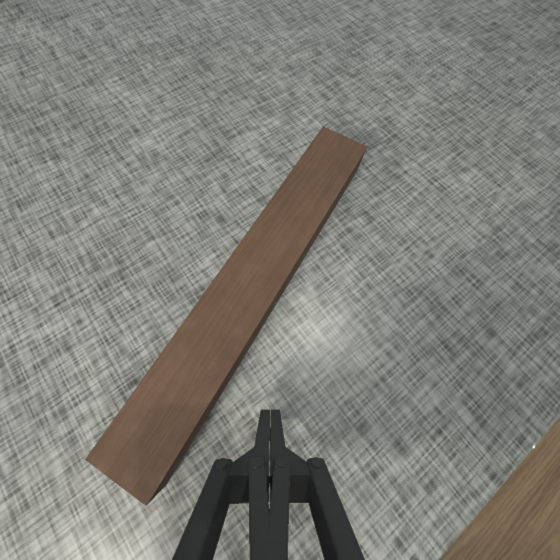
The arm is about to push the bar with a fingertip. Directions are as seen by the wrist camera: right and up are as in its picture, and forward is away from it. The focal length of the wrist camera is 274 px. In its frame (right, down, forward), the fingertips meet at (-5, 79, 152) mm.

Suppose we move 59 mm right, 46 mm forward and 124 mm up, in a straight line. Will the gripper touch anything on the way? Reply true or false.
false

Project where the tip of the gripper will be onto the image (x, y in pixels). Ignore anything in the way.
(353, 217)
